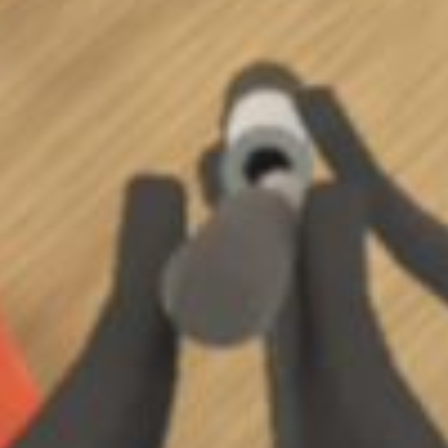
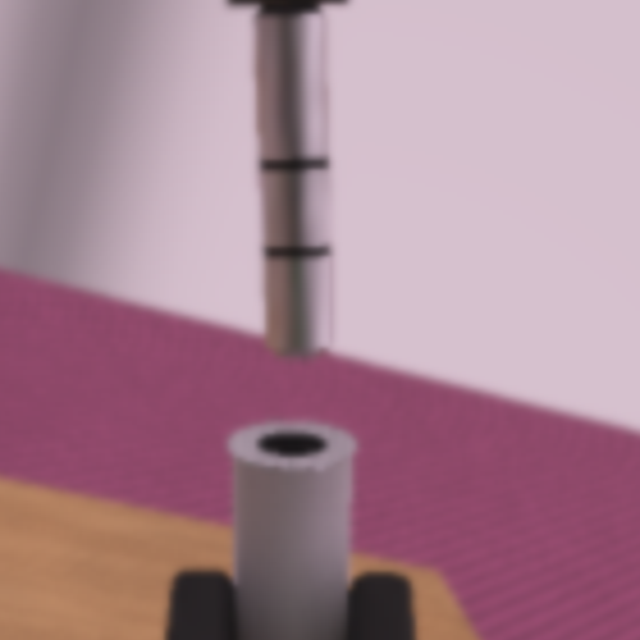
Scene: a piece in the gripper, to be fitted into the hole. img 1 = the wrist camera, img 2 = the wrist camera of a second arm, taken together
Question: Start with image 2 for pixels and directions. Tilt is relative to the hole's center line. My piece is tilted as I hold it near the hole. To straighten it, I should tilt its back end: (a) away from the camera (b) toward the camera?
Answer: b
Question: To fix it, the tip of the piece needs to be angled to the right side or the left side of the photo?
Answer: It needs to be angled to the left side.
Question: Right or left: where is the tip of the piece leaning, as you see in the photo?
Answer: right
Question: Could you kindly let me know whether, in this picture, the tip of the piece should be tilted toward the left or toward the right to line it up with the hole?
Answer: The tip should be tilted toward the left.
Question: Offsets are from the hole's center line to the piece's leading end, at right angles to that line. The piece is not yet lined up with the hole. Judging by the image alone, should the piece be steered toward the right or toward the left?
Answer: Toward the left
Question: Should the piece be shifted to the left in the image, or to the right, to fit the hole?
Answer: It should be shifted to the left.
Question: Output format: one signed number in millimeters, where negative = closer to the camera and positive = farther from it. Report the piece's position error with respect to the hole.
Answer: -2.0
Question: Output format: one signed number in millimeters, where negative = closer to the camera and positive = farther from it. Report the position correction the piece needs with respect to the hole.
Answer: 2.0
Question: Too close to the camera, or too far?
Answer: Too close.
